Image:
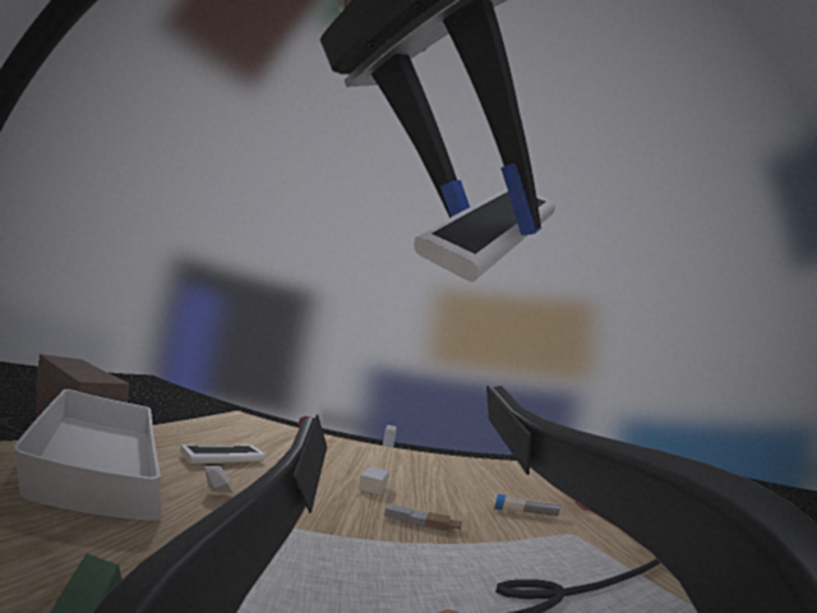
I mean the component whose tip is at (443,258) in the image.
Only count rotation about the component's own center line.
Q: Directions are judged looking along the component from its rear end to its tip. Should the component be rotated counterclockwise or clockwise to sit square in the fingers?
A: Clockwise
